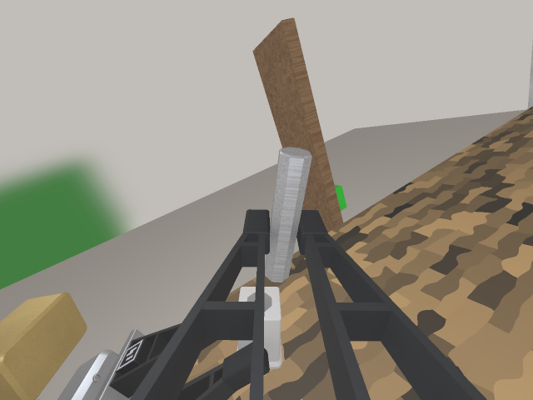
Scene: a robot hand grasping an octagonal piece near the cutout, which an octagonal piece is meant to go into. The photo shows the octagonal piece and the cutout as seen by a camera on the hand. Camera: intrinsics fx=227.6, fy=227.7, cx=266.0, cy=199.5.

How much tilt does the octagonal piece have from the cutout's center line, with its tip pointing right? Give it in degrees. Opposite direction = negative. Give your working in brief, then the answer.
Tip at [276, 273]
50 mm back along its center line: [290, 182]
If it were straight, that would be at [279, 177]
The difference has a component of 10.3 px right
At about 2.47 px/mm, that's 10.3 / 2.47 = 4.2 mm
Its tail end leans asin(4.2 / 50) = 5° that way, so its tip points left
Answer: -5
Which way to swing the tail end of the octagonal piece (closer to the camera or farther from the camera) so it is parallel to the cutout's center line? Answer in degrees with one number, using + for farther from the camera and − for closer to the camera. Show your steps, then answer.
If it were straight, the octagonal piece would be seen about 50° from end-on
It's seen about 44° from end-on
Its tail end leans 50 - 44 = 6° closer to the camera, so its tip points farther from the camera
Answer: 6
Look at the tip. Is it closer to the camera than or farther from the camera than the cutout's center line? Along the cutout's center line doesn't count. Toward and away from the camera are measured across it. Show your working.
Tip at [276, 273], cutout at [259, 301]
Gap along the axis ≈ 14.8 mm
Pushed straight in, it lands at [275, 296]
Its miss has a component of 5.9 px farther from the camera
Scale that way ≈ 1.52 px/mm
Offset = 5.9 / 1.52 = 3.9 mm
Answer: Farther
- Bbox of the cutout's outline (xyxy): [246, 292, 271, 311]
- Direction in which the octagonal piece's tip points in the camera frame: [-0.09, 0.87, 0.48]
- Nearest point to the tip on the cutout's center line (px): [259, 278]
